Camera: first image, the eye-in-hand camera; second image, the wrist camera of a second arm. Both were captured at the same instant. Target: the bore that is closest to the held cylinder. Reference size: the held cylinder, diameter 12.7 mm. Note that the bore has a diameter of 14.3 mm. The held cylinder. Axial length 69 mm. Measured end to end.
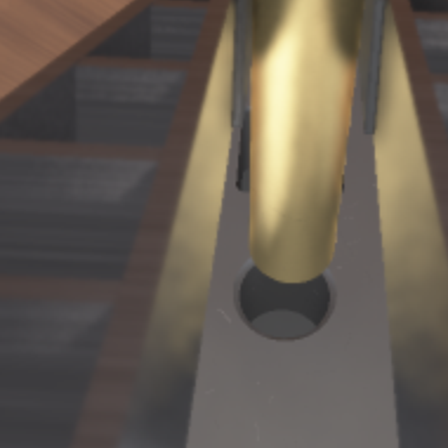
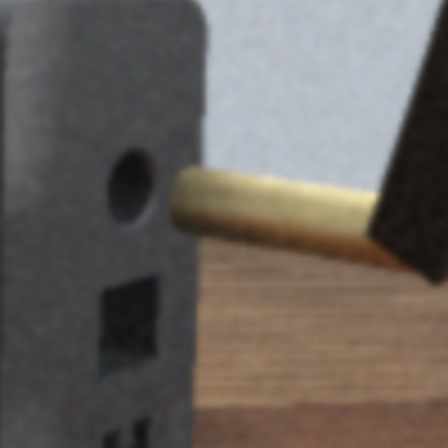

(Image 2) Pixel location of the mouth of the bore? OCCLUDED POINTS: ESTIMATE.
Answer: (133, 188)
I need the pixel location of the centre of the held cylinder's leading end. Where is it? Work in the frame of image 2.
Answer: (189, 200)
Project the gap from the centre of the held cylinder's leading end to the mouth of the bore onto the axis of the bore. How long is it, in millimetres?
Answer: 13.7 mm
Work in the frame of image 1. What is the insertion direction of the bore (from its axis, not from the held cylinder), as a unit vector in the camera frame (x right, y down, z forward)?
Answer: [-0.03, 0.69, 0.72]
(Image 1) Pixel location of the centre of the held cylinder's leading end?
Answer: (291, 244)
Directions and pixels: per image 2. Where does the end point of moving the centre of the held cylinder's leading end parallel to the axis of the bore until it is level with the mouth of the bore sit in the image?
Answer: (131, 191)
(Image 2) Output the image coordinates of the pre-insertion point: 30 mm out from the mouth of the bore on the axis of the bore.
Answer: (265, 209)
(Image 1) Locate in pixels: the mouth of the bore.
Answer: (284, 292)
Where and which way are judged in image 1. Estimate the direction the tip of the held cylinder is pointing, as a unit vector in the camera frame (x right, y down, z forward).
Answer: [-0.03, 0.70, 0.72]
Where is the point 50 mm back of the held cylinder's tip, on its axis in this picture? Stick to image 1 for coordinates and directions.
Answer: (307, 15)
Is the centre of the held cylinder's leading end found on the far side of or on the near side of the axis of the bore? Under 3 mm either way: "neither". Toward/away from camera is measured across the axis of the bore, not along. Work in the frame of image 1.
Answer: neither
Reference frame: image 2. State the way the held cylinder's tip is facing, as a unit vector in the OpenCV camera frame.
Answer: [-0.84, -0.12, 0.53]
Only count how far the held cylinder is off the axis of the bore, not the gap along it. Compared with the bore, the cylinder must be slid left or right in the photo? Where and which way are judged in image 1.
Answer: Left
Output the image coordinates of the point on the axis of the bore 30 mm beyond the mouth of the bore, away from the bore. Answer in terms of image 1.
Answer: (290, 183)
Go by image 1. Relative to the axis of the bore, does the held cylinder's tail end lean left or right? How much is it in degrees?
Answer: 0°
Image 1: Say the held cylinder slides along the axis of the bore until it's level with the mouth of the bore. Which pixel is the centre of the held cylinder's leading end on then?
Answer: (289, 290)
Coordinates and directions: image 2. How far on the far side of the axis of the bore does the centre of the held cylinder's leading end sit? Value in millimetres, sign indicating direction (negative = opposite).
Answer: -0.6
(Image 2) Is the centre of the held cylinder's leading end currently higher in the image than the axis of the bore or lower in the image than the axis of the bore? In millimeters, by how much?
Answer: lower, 0.5 mm
